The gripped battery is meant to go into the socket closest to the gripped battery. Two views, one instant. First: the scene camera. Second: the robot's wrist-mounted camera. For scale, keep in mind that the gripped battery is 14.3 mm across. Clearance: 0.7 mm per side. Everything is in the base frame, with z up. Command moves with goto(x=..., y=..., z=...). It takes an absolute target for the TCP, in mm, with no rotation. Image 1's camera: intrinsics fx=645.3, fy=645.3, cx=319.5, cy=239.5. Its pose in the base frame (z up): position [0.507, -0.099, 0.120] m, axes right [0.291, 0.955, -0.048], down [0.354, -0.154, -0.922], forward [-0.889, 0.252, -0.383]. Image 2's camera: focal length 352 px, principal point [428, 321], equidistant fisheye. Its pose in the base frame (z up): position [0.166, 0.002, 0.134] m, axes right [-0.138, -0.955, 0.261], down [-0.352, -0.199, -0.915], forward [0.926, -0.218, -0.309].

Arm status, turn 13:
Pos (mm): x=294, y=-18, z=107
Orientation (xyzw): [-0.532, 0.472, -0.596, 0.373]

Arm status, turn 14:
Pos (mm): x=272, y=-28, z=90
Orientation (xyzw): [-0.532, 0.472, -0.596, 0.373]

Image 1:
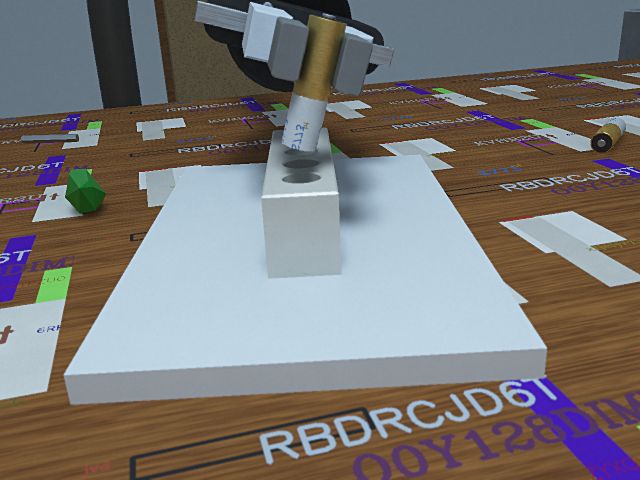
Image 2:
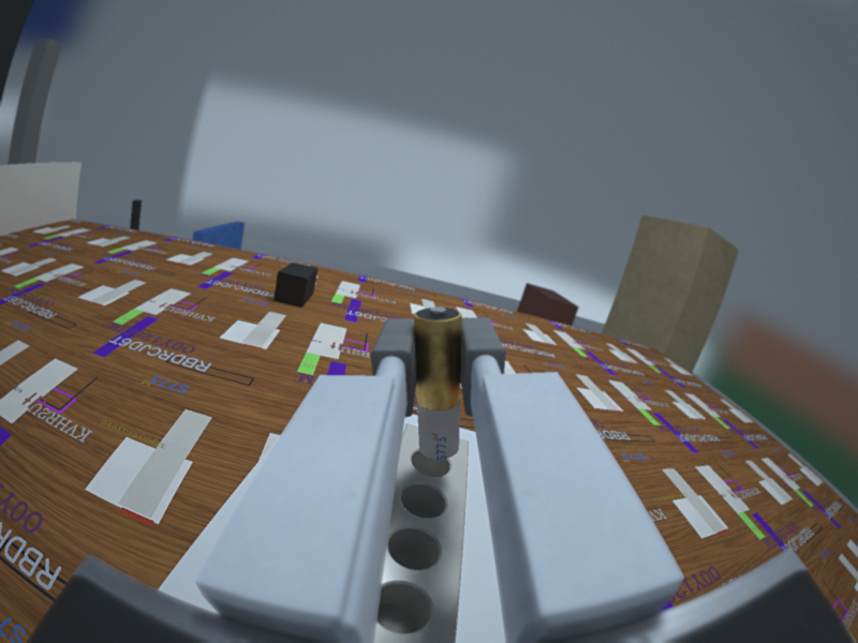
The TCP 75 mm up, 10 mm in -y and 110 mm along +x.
goto(x=382, y=-38, z=165)
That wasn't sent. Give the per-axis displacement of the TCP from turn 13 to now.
x=-22, y=-10, z=-17
